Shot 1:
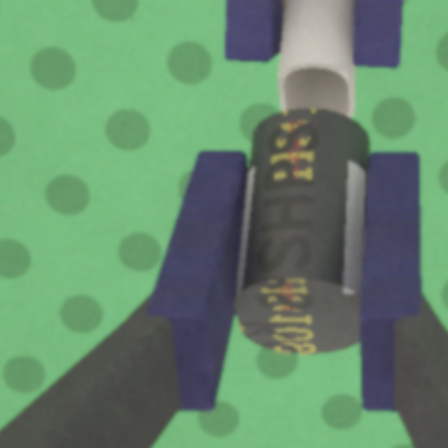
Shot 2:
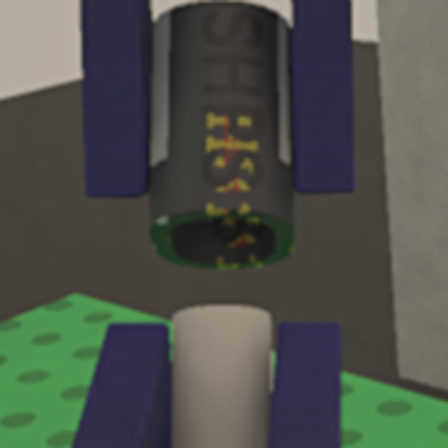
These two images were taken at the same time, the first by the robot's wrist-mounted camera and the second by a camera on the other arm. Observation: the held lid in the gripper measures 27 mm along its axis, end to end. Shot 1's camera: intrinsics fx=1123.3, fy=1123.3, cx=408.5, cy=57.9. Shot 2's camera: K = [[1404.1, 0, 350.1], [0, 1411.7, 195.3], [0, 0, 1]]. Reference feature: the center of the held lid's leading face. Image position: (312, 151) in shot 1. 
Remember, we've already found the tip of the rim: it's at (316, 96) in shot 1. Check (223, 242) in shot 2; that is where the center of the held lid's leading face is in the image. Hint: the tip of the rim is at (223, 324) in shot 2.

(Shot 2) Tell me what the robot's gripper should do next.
It's lined up and straight, so push it straight on.
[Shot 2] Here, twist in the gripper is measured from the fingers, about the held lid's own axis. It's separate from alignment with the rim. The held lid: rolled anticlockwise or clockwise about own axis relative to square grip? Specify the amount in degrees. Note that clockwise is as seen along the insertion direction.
0°
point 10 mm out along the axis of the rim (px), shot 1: (312, 151)
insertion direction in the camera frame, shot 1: [0.00, -0.78, 0.62]
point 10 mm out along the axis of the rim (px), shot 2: (223, 243)
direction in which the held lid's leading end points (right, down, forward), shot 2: [0.03, 0.94, -0.34]
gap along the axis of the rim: 10 mm
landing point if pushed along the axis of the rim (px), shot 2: (223, 324)
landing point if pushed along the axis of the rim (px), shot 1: (316, 96)
